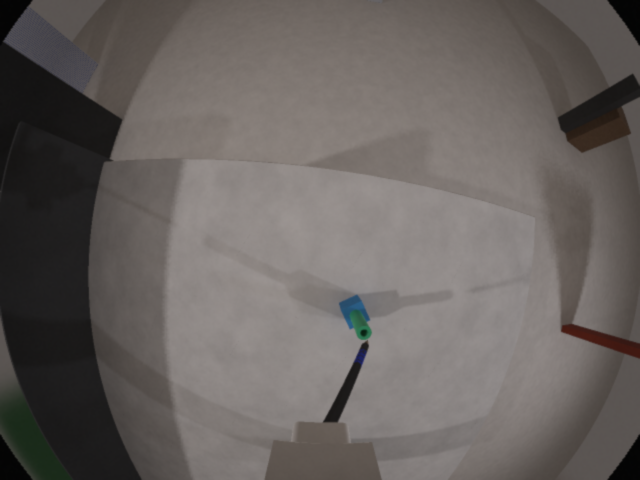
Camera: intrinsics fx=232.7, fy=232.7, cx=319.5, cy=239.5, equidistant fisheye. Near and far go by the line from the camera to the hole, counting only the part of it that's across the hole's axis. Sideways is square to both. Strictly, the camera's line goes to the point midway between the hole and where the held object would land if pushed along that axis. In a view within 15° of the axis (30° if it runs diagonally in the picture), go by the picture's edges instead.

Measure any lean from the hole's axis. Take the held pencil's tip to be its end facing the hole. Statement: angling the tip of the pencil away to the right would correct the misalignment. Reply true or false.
false
